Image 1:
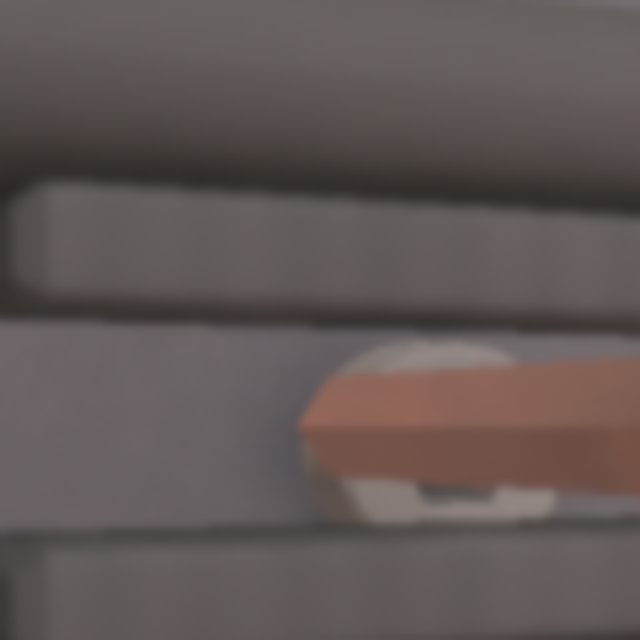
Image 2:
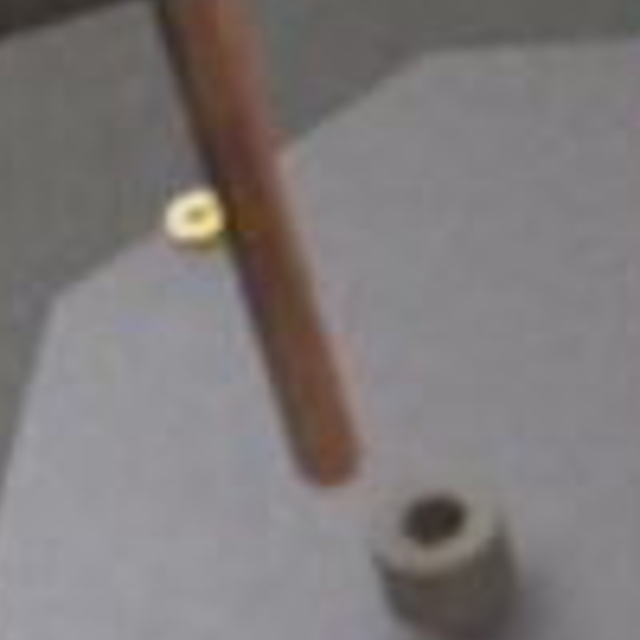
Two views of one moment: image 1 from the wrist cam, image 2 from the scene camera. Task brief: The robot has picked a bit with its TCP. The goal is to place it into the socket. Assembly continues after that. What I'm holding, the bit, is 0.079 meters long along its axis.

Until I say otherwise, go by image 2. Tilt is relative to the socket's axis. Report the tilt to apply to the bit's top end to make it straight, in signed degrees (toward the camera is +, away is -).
+3°
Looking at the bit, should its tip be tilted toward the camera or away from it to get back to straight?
away
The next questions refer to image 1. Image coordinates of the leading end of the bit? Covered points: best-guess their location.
(359, 426)
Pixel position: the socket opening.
(460, 454)
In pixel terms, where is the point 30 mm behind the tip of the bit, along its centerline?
(570, 426)
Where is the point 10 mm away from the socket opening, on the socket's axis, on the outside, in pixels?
(521, 466)
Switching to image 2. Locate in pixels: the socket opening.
(433, 519)
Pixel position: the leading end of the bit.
(331, 470)
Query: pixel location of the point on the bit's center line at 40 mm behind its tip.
(217, 96)
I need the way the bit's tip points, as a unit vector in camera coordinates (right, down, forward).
[0.13, 0.77, 0.63]
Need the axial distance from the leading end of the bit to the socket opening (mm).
7.7 mm
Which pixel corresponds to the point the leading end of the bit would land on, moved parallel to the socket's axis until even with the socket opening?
(349, 532)
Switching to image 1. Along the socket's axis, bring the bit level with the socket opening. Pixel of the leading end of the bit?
(318, 419)
